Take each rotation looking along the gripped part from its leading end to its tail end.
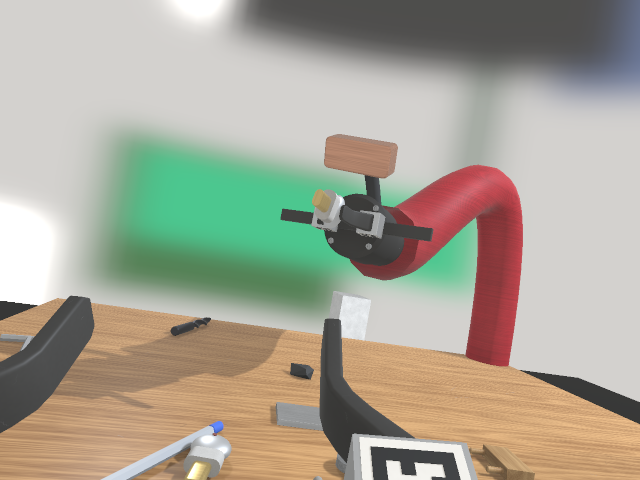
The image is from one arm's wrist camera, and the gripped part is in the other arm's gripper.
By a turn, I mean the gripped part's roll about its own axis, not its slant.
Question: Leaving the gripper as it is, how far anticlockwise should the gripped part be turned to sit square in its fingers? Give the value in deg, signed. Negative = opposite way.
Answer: 10

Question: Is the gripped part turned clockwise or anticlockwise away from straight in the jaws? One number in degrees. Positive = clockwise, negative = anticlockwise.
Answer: 10
